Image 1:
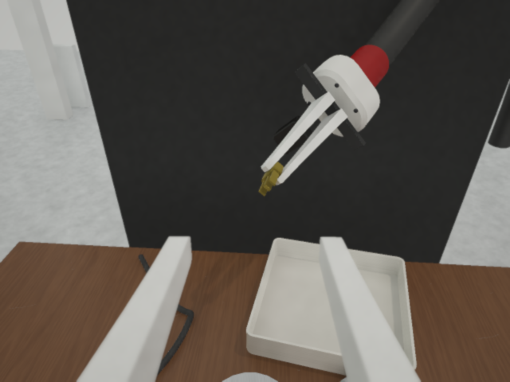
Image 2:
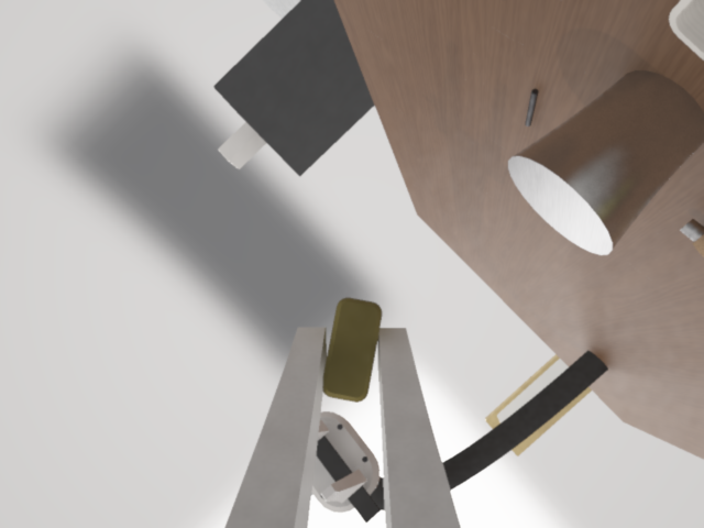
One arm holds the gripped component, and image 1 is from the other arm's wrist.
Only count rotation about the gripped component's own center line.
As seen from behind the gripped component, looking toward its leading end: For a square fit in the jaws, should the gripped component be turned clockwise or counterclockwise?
counterclockwise
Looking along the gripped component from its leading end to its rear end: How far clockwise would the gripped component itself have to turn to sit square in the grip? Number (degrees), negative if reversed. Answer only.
10
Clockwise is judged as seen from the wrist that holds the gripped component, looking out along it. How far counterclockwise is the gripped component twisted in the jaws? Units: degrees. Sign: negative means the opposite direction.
-10
